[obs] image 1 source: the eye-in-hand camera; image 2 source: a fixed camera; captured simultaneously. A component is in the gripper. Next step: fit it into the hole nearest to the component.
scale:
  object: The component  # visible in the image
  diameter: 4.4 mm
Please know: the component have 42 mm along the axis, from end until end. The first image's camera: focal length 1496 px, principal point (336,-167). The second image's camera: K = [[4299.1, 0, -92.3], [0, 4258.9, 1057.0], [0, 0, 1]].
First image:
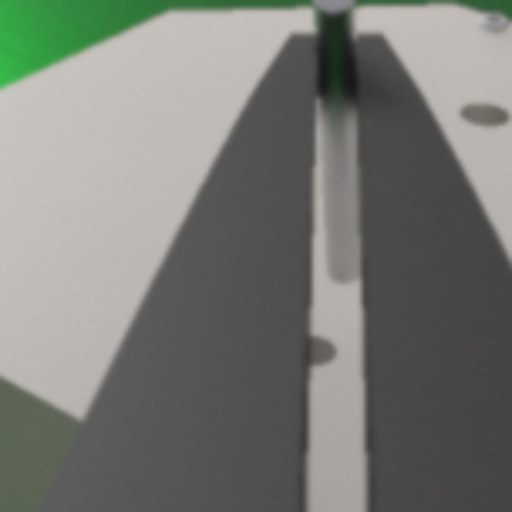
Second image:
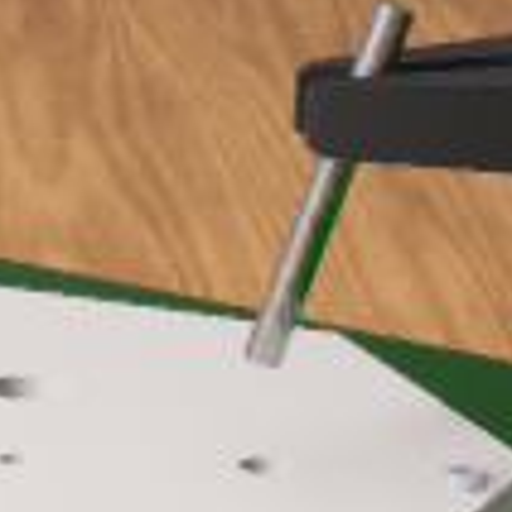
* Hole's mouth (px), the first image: (311,350)
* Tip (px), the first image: (344,269)
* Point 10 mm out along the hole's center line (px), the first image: (315,279)
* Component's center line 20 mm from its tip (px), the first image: (339,150)
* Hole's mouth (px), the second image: (265,465)
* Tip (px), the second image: (261,359)
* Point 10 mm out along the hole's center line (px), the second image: (268,380)
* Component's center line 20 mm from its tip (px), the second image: (324,196)
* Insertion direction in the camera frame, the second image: [0.00, 0.90, 0.43]
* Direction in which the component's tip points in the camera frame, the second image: [-0.31, 0.84, 0.45]
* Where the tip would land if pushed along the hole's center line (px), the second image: (257,456)
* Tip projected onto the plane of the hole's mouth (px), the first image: (339,351)
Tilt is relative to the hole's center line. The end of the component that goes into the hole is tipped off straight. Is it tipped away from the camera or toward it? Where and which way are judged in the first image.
away
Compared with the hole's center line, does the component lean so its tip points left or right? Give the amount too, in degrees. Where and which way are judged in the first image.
4 deg right
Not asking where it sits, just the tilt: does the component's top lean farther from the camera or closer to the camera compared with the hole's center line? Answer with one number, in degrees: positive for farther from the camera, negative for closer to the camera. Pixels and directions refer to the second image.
-1
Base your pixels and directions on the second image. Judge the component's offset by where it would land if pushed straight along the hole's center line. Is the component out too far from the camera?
Yes
